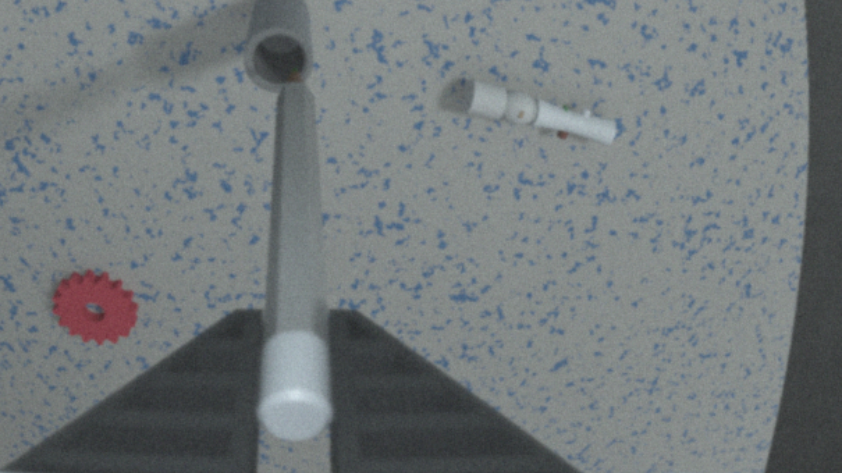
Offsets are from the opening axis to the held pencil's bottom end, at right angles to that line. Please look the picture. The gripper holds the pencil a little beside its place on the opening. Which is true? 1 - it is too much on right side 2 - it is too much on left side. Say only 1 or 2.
1
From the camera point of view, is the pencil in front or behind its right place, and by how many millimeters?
In front, 1.2 mm
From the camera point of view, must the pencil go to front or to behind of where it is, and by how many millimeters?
To behind, 1.2 mm
